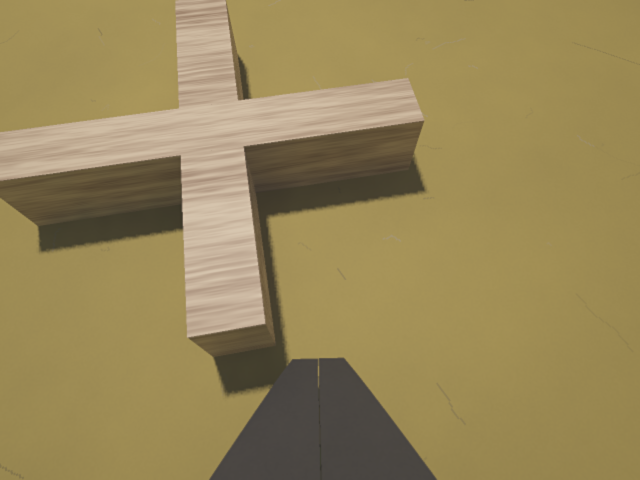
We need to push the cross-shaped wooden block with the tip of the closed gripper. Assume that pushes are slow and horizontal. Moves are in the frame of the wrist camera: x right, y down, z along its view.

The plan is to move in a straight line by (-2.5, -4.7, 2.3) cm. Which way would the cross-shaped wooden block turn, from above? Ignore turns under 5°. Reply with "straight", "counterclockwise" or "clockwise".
clockwise
